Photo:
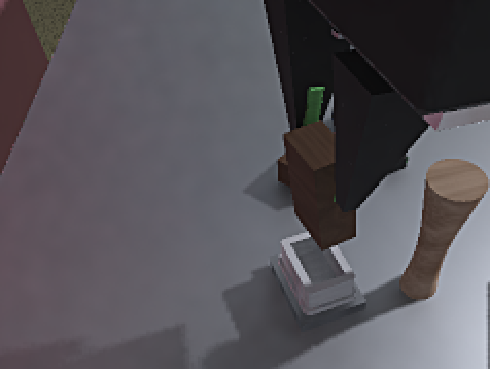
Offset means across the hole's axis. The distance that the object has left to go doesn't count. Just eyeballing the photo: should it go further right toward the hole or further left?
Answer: It should go further left.

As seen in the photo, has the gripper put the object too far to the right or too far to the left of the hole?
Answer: It has put it too far to the right.

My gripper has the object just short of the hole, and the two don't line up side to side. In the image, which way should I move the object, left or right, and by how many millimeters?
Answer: Left, 2.5 mm

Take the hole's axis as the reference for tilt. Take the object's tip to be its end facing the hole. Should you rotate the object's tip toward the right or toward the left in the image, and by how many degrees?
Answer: Toward the left, 7°

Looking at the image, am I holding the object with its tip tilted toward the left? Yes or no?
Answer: No

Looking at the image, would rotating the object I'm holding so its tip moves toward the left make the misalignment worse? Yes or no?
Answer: No

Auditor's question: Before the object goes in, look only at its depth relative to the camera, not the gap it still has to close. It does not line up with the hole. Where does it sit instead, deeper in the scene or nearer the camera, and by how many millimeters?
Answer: Nearer the camera, 5.2 mm

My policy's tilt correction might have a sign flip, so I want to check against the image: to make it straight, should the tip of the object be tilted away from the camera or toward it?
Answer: The tip should be tilted away from the camera.
